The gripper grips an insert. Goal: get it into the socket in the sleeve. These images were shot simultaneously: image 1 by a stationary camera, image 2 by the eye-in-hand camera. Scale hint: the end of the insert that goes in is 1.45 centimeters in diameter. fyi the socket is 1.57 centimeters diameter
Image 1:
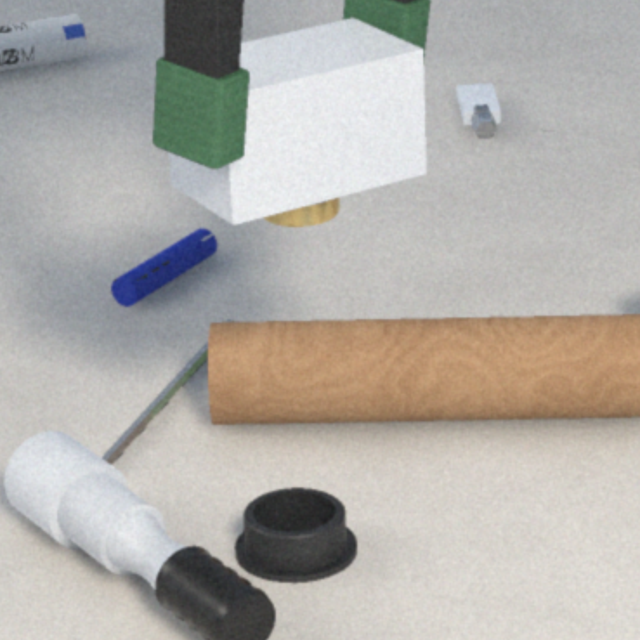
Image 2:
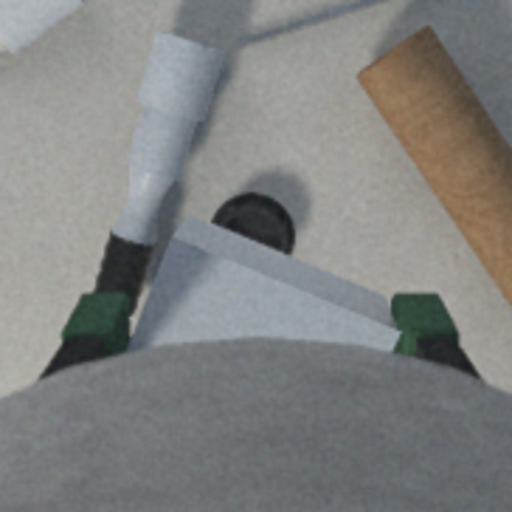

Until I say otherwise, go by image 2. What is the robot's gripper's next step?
Shift the insert 4.3 mm left and 0.8 mm up in the image. Then push it straight in.
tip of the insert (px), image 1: (300, 212)
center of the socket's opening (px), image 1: (294, 511)
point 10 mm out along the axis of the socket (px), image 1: (292, 464)
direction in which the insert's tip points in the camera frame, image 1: [0.05, 0.89, 0.44]
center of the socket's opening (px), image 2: (251, 241)
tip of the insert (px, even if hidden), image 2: (264, 302)
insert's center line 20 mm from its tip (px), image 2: (261, 332)
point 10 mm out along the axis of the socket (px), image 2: (250, 249)
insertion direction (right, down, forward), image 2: [0.02, -0.16, 0.99]
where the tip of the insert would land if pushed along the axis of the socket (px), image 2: (267, 245)
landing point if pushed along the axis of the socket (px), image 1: (311, 503)
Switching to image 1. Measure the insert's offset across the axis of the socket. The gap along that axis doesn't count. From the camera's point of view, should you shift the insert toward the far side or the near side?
The near side
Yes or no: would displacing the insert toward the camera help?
Yes
